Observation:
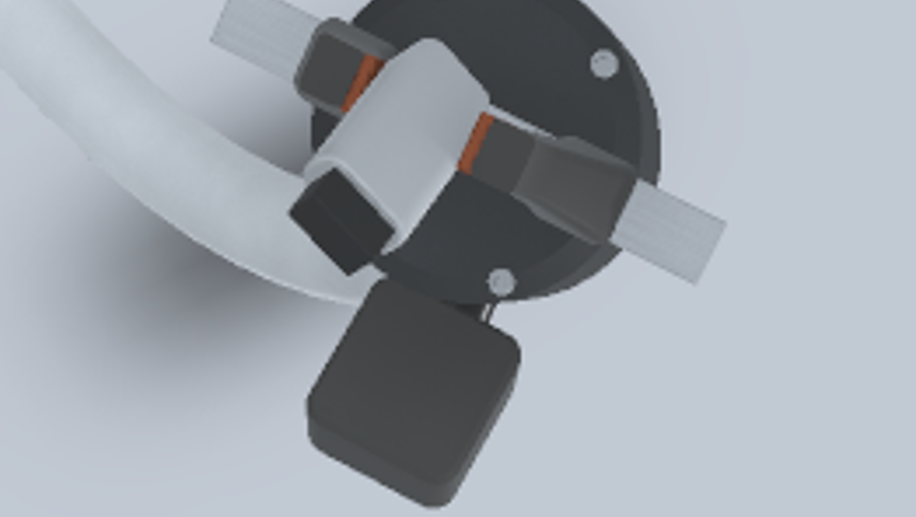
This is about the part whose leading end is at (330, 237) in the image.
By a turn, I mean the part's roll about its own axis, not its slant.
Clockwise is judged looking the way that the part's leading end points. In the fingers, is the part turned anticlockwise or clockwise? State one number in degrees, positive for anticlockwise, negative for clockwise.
30
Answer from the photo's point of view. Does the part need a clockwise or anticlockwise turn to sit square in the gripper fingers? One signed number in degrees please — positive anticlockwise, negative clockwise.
30
